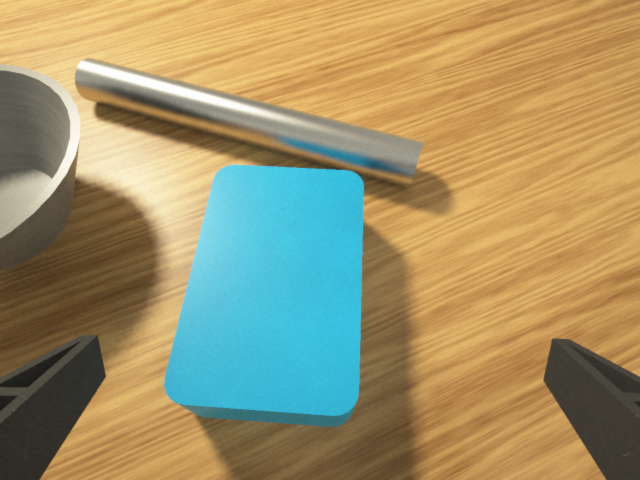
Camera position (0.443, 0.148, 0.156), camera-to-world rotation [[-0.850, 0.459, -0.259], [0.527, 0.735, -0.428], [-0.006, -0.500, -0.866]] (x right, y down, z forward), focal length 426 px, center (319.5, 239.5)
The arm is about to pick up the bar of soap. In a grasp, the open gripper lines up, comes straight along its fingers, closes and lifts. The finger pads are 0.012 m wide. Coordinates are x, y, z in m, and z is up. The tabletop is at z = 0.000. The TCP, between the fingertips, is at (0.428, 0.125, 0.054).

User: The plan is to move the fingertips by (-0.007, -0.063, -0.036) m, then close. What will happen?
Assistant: It's held firmly, and lifts cleanly.

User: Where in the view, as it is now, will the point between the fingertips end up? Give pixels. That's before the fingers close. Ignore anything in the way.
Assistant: (250, 232)

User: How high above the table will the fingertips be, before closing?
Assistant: 0.018 m

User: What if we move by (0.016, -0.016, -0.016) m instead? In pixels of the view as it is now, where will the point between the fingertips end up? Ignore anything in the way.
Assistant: (243, 353)
